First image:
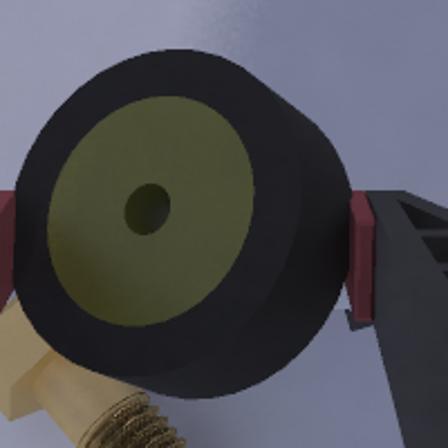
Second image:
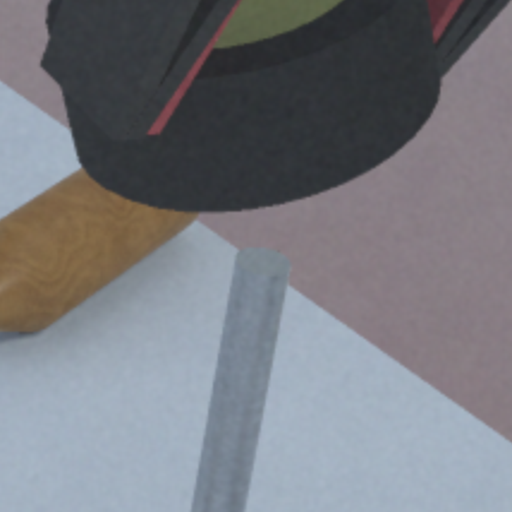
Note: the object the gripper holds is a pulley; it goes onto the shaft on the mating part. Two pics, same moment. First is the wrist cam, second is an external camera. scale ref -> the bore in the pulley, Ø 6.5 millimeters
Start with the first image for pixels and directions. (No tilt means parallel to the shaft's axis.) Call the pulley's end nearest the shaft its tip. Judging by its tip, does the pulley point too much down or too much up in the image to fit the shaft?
down
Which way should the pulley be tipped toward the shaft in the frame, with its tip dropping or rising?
rising
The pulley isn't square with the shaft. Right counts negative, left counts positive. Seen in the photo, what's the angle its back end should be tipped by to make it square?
-15°
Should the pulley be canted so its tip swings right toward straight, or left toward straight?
Left
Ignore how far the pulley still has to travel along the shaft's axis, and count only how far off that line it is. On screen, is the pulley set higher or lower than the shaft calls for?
higher
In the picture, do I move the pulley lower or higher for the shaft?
Move it lower in the picture.
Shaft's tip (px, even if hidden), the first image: (239, 279)
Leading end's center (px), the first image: (211, 243)
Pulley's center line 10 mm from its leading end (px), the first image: (173, 223)
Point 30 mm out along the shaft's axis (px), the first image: (184, 273)
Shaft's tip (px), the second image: (263, 261)
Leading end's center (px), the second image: (258, 113)
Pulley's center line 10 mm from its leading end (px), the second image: (242, 33)
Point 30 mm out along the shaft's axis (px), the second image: (307, 16)
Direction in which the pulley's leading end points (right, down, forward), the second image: [0.16, 0.91, 0.38]
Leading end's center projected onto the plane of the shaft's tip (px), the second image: (235, 245)
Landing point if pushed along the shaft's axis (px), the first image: (239, 249)
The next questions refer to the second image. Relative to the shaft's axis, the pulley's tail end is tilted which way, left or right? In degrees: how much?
19° left
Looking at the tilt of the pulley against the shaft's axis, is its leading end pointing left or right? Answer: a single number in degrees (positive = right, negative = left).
+19
